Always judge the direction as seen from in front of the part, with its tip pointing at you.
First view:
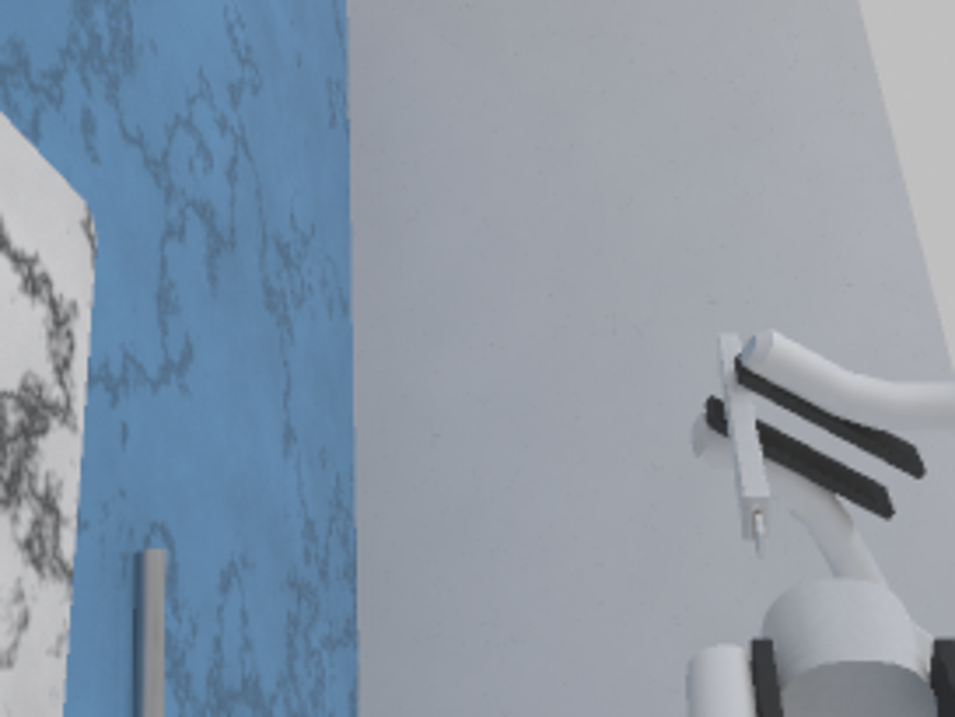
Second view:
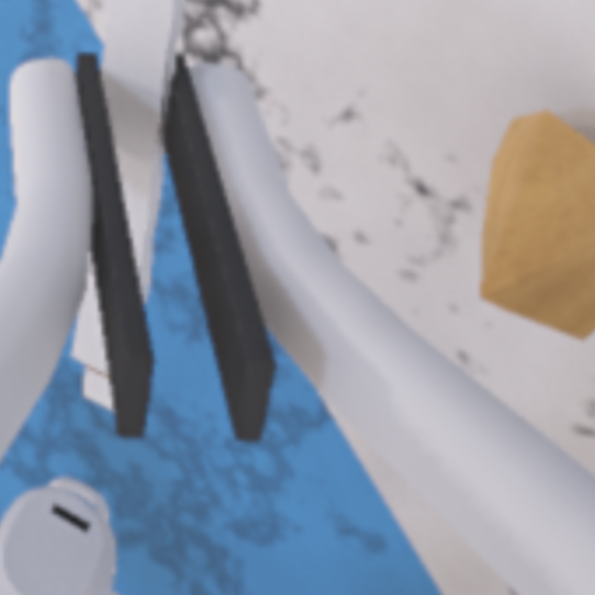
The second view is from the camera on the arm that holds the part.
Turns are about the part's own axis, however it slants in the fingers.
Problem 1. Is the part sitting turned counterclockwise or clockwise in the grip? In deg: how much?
31° counterclockwise

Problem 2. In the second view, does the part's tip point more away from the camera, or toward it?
away
